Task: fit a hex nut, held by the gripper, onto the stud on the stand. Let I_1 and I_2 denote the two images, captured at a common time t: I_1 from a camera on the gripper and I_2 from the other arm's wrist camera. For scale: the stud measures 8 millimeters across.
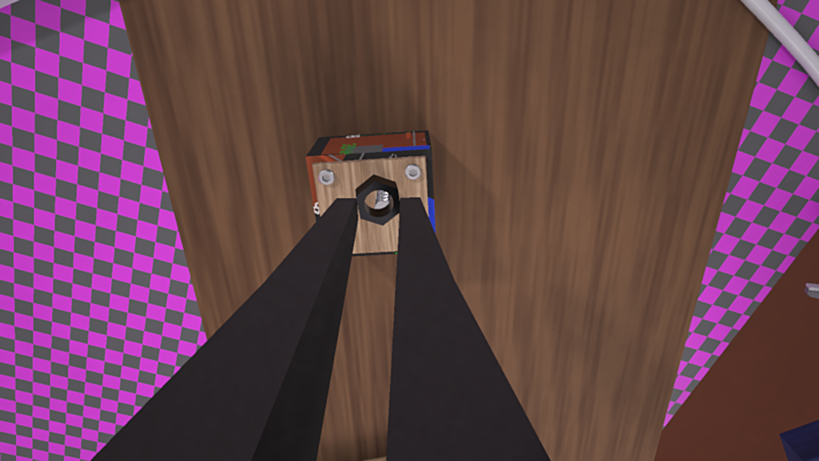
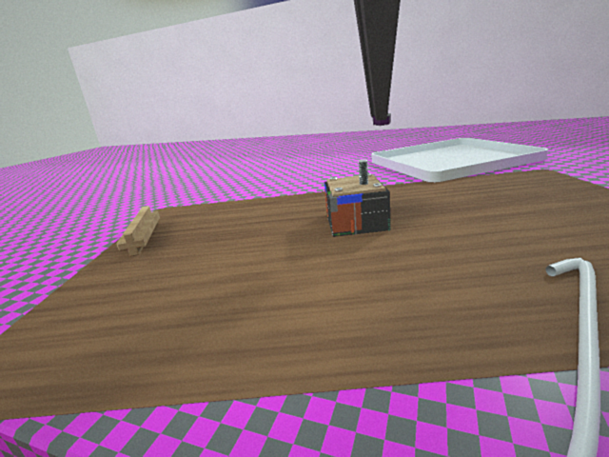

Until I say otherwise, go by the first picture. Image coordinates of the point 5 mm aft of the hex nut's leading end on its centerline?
[378, 201]

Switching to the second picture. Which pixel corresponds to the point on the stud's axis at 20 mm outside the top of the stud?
[361, 135]

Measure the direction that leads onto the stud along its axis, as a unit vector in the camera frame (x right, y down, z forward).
[0.10, 0.92, 0.38]

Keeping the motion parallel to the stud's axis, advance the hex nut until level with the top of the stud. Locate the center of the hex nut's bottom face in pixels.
[382, 158]

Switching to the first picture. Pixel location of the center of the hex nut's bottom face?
[377, 195]

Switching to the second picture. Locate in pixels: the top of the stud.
[362, 160]

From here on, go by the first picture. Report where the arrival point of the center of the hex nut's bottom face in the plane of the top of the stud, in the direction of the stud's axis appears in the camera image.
[381, 169]

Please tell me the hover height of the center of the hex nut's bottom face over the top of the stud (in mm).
27.1

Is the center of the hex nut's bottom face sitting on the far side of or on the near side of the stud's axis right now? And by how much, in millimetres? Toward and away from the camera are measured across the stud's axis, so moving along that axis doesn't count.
15.8 mm to the near side

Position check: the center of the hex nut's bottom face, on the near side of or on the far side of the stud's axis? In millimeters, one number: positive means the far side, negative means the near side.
-15.8

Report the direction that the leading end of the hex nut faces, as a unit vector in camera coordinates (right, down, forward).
[-0.13, -0.42, 0.90]

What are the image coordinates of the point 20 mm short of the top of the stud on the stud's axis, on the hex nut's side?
[381, 232]

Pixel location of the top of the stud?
[384, 210]

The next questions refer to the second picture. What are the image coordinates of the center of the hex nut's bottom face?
[381, 123]

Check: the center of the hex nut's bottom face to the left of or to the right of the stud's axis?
right
